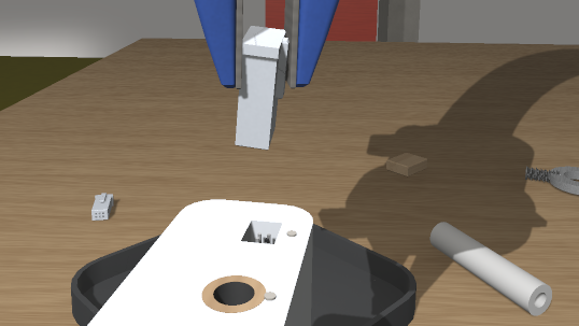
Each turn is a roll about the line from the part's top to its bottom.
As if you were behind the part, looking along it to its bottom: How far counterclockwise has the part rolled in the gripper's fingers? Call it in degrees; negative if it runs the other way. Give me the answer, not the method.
-16
